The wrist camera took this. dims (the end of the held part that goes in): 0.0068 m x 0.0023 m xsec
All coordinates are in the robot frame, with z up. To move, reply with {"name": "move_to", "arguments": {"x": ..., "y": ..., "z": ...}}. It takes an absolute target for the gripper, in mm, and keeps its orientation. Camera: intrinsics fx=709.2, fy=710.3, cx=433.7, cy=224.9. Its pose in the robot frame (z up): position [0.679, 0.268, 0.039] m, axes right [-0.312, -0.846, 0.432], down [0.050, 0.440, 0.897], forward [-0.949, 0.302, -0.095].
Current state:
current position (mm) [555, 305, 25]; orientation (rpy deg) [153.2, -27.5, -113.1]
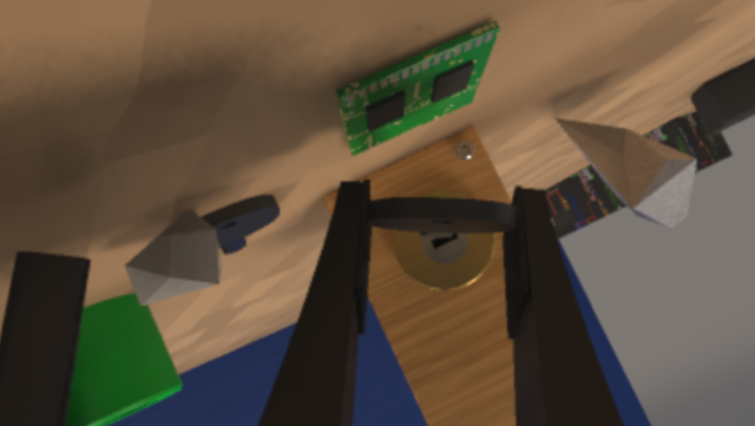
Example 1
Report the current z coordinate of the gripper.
25

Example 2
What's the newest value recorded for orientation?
[153.2, -27.5, -113.1]
